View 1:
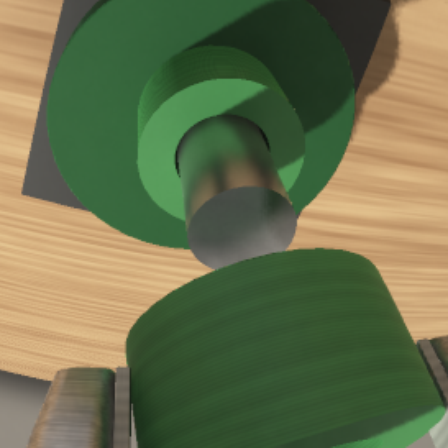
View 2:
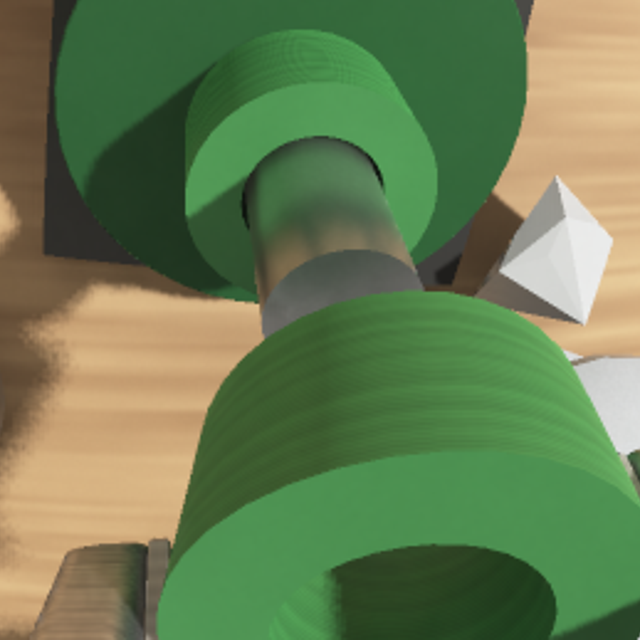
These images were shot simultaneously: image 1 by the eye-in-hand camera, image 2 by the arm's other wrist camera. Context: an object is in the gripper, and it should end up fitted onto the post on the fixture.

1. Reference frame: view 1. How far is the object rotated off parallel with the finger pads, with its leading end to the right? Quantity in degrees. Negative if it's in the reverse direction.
-7
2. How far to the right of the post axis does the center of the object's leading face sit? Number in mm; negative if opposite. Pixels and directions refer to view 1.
-1
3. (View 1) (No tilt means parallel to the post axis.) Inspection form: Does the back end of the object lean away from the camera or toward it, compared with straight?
The back end leans 13° away from the camera.
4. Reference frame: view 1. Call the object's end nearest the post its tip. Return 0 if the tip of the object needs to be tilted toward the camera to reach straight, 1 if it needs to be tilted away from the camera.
1
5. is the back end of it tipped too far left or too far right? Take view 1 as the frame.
right
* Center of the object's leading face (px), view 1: (257, 328)
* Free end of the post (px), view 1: (242, 232)
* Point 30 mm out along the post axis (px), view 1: (283, 396)
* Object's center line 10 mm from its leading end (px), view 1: (279, 400)
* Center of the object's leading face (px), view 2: (395, 459)
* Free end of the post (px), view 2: (344, 317)
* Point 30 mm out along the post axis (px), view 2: (406, 568)
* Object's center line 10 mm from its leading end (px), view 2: (404, 543)
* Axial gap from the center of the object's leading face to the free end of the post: 19 mm
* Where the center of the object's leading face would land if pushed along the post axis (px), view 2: (356, 314)
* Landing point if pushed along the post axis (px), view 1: (234, 233)
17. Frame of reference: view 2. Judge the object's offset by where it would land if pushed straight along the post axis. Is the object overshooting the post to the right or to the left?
right
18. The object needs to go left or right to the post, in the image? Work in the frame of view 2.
Left
